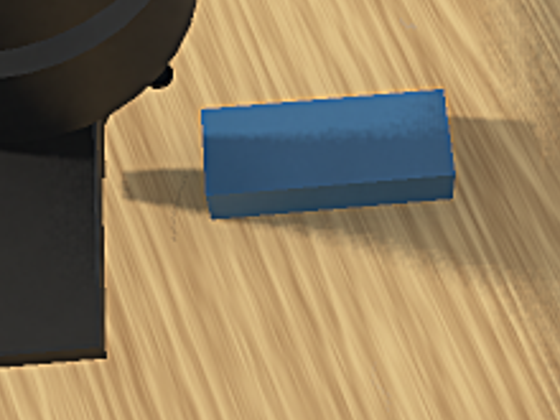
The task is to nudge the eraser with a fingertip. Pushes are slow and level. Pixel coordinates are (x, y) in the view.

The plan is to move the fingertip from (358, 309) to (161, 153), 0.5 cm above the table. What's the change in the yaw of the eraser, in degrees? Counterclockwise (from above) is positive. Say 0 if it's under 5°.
-23

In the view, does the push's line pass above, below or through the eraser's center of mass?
Below it

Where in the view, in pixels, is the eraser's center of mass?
(327, 154)

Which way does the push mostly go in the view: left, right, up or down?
left
